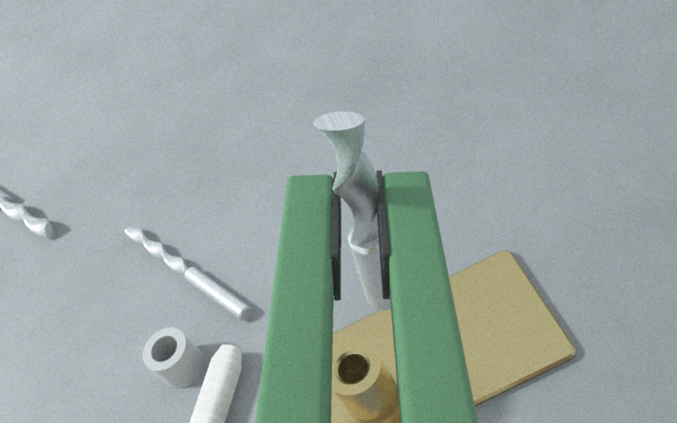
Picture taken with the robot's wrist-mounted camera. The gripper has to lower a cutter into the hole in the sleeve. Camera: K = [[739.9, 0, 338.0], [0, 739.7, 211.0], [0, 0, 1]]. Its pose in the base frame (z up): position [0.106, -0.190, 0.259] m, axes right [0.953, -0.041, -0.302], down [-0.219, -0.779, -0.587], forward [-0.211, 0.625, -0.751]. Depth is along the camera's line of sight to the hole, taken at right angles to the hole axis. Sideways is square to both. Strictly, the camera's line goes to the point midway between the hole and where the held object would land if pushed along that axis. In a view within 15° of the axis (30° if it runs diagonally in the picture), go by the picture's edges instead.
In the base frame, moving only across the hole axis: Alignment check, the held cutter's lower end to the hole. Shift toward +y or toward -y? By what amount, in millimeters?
+y, 3 mm

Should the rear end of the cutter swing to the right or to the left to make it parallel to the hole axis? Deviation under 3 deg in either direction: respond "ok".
left
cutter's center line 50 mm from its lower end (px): [357, 195]
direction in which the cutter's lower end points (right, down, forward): [0.15, 0.50, 0.85]
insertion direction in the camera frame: [0.30, 0.59, 0.75]
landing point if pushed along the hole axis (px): [418, 364]
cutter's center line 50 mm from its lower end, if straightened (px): [321, 173]

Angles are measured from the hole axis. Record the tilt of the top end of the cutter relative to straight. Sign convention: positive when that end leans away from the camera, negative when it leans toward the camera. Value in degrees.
-11°

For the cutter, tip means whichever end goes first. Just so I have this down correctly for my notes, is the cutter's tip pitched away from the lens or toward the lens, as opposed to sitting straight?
Away
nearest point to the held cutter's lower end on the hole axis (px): [307, 301]

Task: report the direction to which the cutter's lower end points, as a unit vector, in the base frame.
[-0.14, 0.14, -0.98]
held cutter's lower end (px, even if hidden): [383, 295]
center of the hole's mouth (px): [352, 367]
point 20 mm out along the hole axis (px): [331, 337]

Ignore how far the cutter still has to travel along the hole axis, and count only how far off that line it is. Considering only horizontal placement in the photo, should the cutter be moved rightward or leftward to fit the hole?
It should be moved leftward.

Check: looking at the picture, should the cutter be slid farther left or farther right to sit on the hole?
Farther left
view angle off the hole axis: 31 deg

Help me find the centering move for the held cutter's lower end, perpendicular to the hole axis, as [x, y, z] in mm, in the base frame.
[-20.5, 2.9, 0.0]

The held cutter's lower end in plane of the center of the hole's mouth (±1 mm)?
no

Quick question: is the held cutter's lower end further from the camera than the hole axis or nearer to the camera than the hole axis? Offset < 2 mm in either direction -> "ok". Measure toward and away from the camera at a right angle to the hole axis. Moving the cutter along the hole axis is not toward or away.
nearer

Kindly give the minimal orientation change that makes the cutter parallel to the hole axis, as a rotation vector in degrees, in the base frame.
[-8, -8, 0]
